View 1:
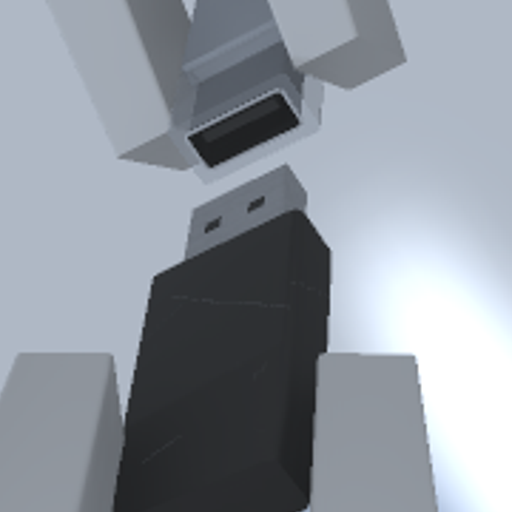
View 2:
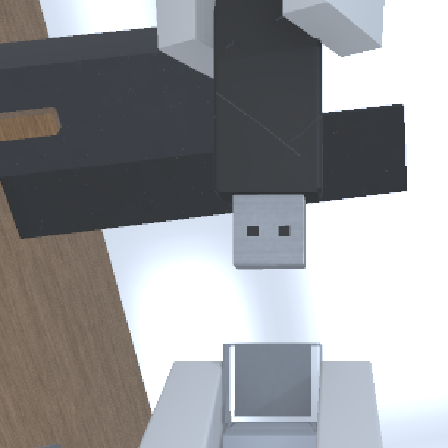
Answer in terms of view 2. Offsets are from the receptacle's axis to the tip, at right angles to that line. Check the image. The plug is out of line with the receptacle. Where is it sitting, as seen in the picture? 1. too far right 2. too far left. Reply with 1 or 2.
2
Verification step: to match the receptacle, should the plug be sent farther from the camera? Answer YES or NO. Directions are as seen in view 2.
NO
